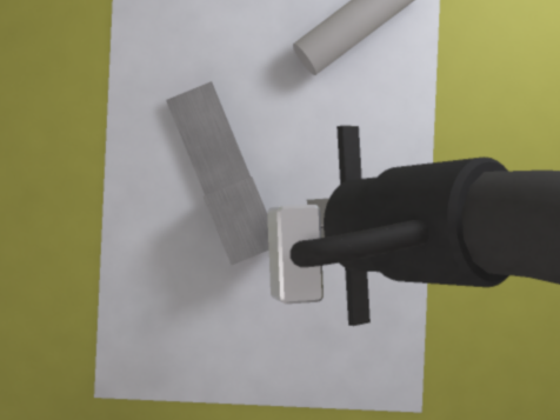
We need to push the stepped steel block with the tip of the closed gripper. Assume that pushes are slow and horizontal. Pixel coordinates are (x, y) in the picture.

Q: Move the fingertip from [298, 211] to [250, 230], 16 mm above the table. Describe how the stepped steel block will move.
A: It slides, and turns clockwise by about 15° (seen from above).
